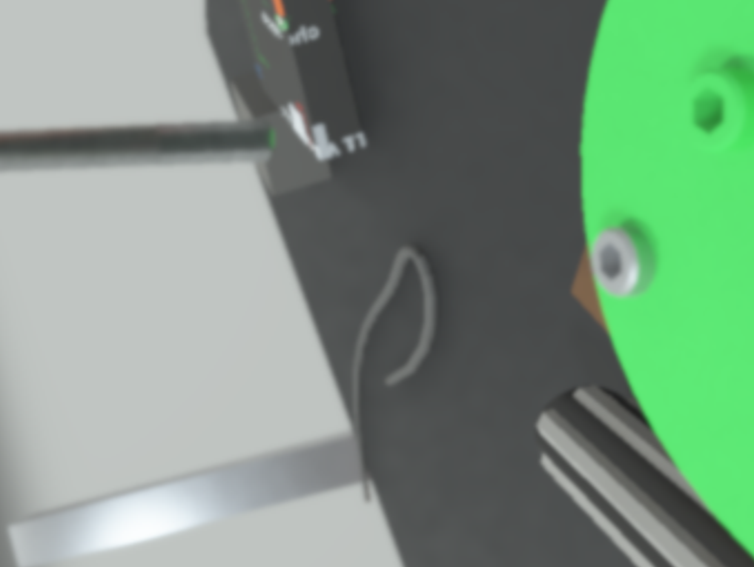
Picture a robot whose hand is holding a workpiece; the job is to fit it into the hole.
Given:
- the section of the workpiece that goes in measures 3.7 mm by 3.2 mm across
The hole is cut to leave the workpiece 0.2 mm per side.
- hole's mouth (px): (707, 110)
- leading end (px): (268, 140)
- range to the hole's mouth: 10.4 cm
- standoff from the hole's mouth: 35.5 mm
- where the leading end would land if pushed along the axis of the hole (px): (676, 124)
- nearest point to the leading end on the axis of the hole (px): (281, 127)
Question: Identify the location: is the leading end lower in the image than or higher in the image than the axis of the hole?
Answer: lower
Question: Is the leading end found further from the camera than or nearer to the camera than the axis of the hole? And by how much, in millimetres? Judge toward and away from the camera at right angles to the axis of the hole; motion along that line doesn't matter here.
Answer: 3.8 mm further
